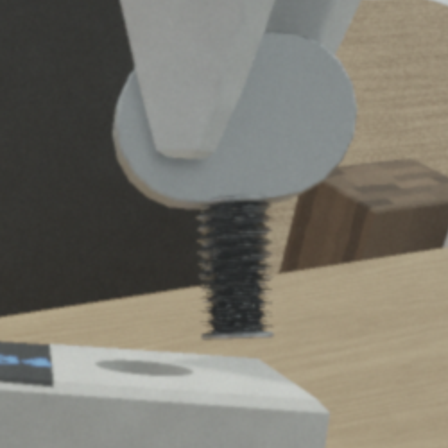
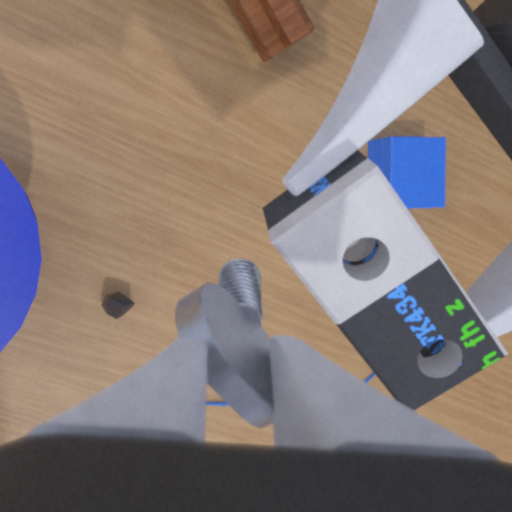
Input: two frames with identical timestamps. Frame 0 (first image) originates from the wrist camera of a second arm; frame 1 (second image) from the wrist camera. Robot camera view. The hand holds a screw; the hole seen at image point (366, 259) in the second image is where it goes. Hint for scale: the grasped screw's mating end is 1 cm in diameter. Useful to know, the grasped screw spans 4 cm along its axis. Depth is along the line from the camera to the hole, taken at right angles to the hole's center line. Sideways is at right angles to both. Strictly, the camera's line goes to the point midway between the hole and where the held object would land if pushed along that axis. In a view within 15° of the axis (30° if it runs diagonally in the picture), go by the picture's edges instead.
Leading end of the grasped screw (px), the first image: (237, 338)
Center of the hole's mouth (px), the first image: (143, 367)
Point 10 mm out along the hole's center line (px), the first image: (152, 278)
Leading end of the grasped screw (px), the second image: (239, 275)
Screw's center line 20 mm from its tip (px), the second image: (238, 326)
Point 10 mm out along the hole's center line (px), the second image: (376, 275)
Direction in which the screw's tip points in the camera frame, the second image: [0.06, -0.50, 0.86]
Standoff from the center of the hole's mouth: 1.0 mm
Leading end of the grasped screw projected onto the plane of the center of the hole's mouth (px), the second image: (239, 273)
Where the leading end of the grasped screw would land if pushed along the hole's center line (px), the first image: (236, 345)
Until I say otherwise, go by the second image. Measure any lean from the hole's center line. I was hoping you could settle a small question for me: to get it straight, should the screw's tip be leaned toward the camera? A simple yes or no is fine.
No
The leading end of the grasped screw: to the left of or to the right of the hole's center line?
Left
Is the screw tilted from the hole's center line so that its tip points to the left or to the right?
Right
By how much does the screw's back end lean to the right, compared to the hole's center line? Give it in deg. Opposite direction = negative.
-6
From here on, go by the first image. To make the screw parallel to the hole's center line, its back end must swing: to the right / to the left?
Right
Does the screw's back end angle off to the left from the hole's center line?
Yes
